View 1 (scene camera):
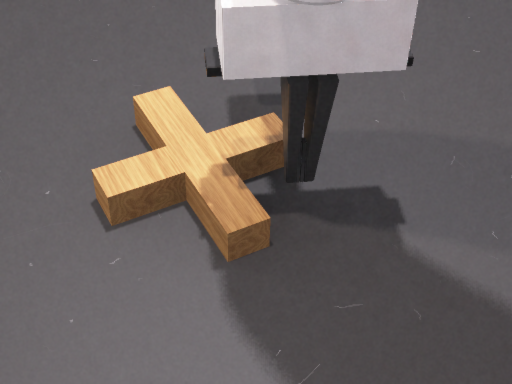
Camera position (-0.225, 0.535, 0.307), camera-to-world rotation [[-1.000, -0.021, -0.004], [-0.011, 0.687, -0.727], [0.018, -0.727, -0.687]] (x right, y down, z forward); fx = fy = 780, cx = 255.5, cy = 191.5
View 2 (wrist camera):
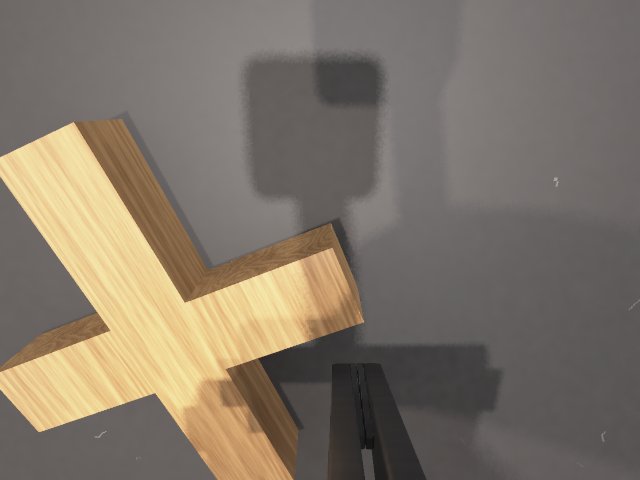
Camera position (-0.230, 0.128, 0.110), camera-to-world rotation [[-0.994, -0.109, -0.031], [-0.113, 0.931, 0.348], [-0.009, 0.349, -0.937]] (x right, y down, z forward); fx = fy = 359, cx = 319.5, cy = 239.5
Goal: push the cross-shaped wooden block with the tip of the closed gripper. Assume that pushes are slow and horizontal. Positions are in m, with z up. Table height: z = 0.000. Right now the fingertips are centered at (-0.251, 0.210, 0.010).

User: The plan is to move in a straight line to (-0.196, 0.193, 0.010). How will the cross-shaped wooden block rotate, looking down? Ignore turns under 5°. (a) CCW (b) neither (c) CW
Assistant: a
